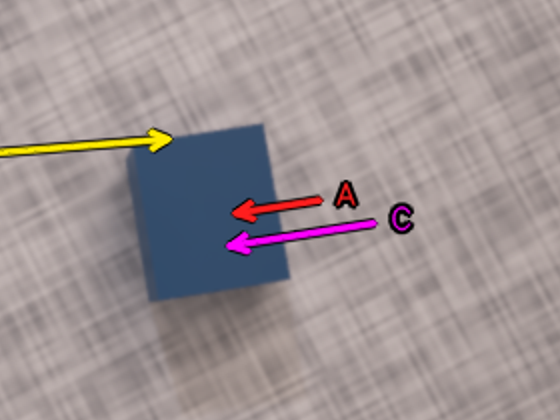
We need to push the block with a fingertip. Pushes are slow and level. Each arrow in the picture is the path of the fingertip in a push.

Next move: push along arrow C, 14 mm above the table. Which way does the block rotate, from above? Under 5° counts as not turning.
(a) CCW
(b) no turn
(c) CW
c
